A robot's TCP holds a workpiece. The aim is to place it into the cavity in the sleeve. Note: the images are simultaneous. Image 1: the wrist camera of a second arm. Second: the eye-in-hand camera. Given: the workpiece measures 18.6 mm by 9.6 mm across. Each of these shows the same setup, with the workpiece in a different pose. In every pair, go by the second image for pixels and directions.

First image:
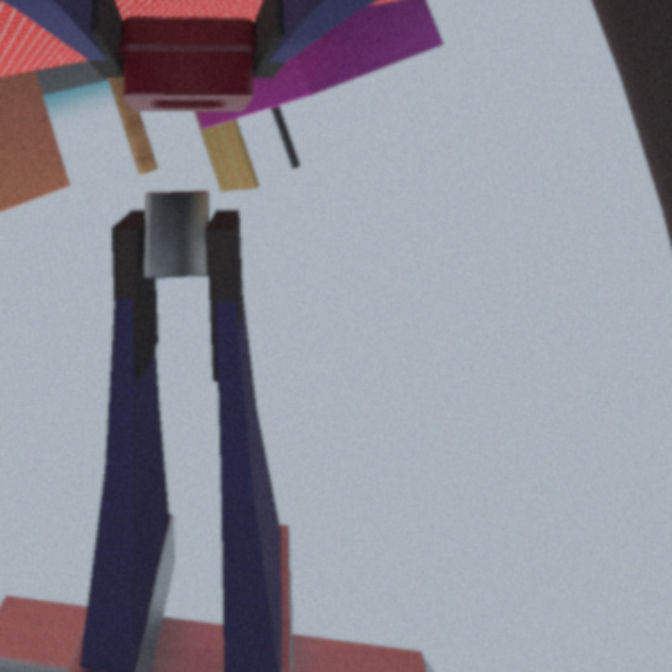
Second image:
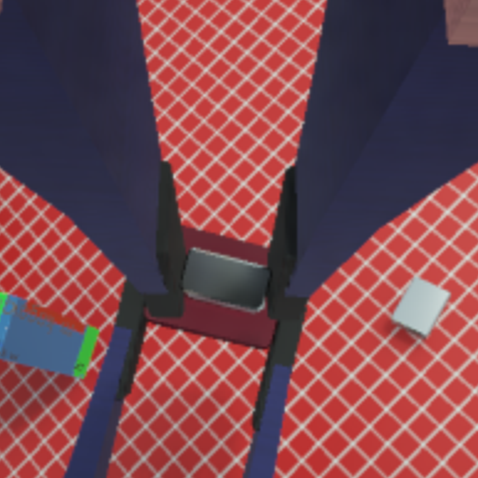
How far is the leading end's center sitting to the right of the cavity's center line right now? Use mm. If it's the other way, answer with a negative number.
+2.7
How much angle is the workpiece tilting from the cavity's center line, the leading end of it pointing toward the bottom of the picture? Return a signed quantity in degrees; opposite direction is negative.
-0.2
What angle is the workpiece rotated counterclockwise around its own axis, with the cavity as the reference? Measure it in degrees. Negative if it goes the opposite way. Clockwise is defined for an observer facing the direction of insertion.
-0.6
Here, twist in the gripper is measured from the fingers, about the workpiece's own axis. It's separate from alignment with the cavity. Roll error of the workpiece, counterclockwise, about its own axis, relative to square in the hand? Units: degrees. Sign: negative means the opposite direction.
-13.1
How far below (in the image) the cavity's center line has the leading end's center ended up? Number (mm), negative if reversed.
+2.5
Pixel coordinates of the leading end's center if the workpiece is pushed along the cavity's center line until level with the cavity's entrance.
[227, 293]
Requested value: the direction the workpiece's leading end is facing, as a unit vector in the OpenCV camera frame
[-0.07, 0.01, 1.00]
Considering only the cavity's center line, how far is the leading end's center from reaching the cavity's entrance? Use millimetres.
26.7 mm

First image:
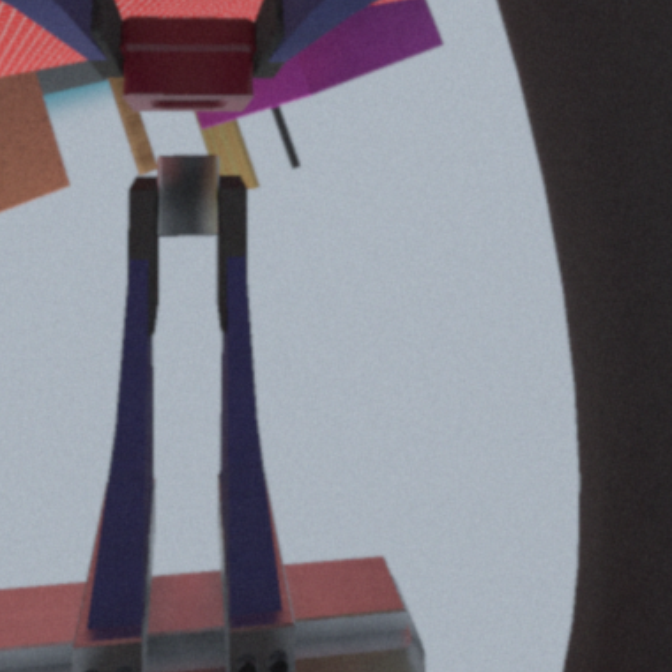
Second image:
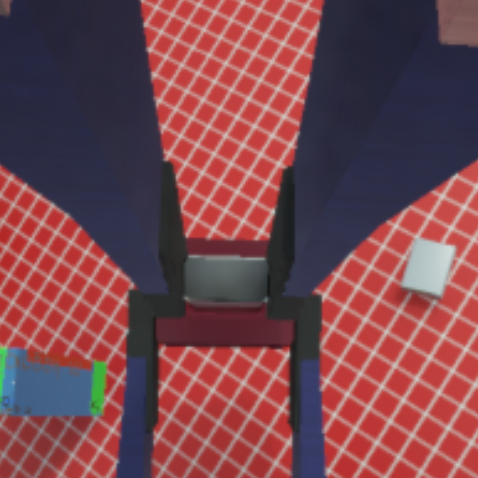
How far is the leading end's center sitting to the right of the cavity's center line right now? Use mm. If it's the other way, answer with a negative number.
0.0
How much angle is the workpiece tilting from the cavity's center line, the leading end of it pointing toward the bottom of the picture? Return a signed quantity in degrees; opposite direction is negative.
0.0
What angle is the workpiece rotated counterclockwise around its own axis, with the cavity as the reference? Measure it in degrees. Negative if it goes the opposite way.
0.0
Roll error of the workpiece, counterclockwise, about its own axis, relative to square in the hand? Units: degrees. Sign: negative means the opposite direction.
0.0
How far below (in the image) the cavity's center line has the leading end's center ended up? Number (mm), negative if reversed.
0.0
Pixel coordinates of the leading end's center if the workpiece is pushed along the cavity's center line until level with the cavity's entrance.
[226, 291]
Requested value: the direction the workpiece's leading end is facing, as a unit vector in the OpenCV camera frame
[-0.09, 0.01, 1.00]
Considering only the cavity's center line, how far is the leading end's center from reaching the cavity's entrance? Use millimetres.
16.3 mm

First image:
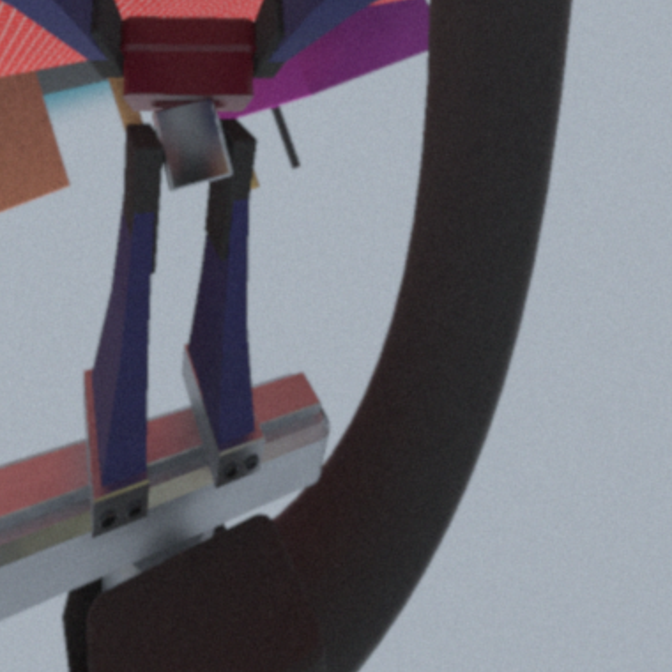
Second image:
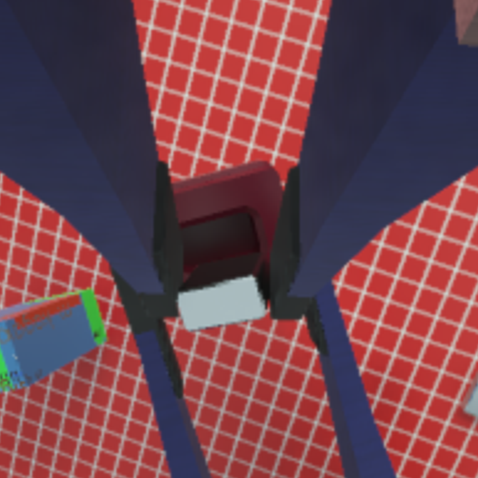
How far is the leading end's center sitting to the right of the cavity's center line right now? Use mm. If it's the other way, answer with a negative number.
+3.8
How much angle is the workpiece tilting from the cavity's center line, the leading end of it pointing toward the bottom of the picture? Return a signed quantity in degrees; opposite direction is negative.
-3.7
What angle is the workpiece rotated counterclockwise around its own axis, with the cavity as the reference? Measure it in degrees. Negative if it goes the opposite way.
-1.2
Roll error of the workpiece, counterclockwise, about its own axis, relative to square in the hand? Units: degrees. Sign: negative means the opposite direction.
+15.3
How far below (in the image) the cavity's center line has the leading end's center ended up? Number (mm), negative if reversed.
+7.5
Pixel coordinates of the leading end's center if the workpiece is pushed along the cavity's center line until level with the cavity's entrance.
[233, 273]
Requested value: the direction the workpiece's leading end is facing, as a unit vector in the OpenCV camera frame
[0.07, -0.35, 0.93]
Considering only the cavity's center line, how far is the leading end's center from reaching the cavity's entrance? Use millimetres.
2.3 mm

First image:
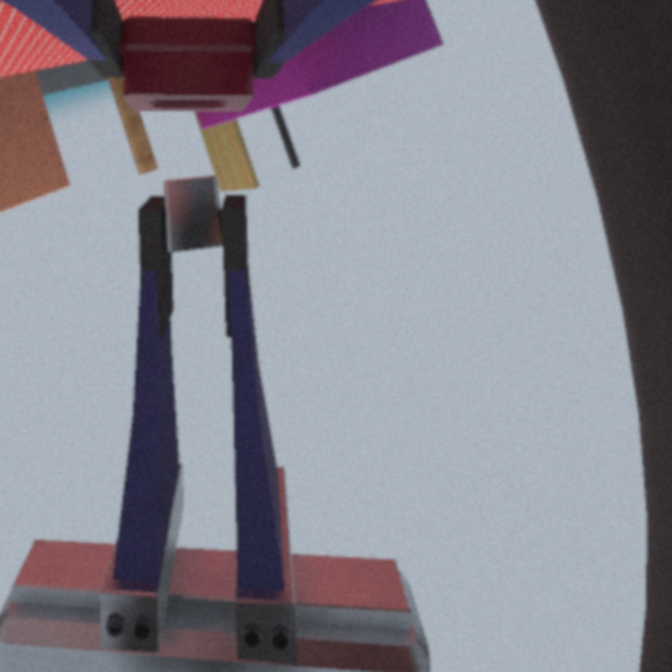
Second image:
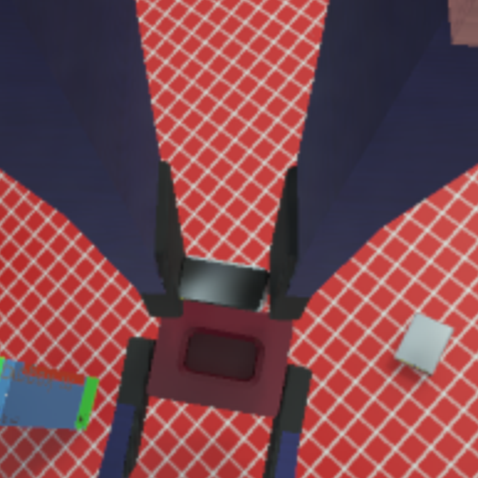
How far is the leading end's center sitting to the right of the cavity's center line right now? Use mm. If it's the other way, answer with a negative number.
+2.8
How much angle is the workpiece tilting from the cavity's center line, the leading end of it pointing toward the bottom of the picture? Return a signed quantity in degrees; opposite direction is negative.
-3.7
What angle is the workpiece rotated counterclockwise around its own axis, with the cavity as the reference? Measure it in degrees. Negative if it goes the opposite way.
+1.3
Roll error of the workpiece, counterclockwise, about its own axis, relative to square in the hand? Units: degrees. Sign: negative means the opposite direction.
-7.9
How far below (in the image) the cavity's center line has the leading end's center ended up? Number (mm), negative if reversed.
-19.1
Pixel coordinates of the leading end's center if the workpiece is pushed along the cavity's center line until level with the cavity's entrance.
[231, 291]
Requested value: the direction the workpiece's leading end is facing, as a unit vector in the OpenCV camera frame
[0.01, -0.05, 1.00]
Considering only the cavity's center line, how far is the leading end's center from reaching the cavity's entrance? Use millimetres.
22.9 mm

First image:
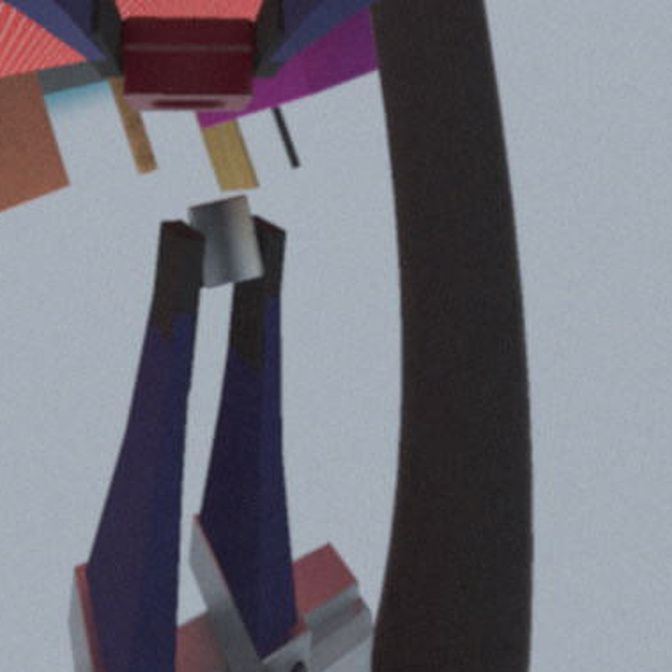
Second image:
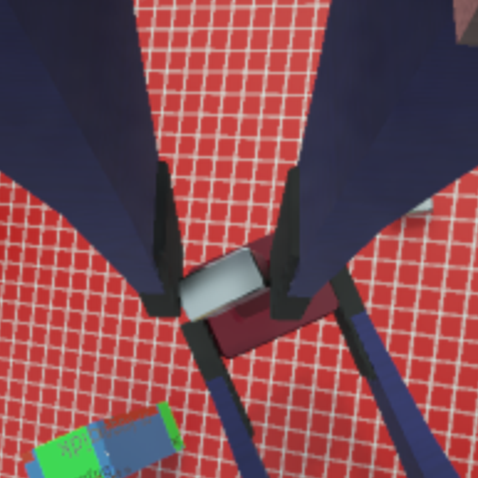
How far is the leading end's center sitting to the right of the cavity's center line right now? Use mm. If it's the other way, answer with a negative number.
-8.9
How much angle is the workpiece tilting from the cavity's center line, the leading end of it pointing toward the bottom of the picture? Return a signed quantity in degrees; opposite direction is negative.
-4.2
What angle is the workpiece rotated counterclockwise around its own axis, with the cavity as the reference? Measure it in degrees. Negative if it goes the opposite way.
+1.5
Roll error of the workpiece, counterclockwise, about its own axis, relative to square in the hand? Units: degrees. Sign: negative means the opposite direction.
+27.0
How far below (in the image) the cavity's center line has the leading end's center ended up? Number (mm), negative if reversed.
+1.2
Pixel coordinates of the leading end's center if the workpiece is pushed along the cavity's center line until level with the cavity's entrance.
[234, 292]
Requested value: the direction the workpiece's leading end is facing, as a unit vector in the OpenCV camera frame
[0.09, -0.06, 0.99]
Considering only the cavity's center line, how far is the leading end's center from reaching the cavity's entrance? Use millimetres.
29.8 mm
